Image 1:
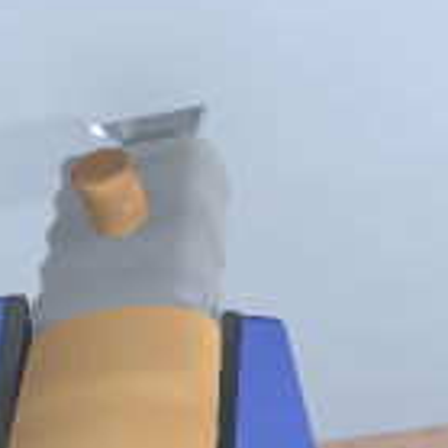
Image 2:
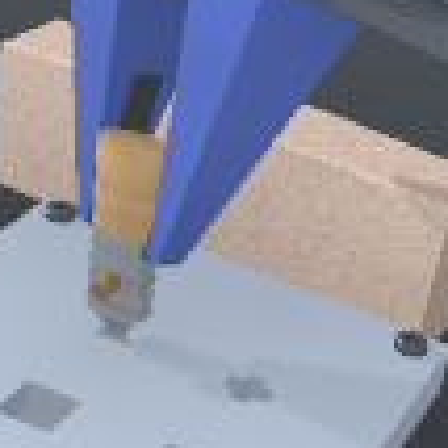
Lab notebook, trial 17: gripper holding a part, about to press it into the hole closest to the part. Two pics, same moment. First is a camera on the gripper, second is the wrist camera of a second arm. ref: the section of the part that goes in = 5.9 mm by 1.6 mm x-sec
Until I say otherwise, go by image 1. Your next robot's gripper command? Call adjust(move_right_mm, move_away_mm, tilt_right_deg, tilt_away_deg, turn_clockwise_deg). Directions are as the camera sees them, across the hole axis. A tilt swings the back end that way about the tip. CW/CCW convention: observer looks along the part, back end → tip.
adjust(0.1, 0.3, 0, 0, 0)
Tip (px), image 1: (152, 135)
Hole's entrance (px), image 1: (154, 133)
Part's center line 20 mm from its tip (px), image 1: (121, 364)
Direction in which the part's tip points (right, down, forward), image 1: [0.01, -0.72, 0.69]
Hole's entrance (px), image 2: (115, 335)
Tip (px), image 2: (115, 333)
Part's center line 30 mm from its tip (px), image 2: (132, 161)
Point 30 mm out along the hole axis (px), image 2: (134, 163)
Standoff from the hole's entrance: 0.0005 m
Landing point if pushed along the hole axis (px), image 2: (115, 336)
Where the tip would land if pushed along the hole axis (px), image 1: (153, 129)

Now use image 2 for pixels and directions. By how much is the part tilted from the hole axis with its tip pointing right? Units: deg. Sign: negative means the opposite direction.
0
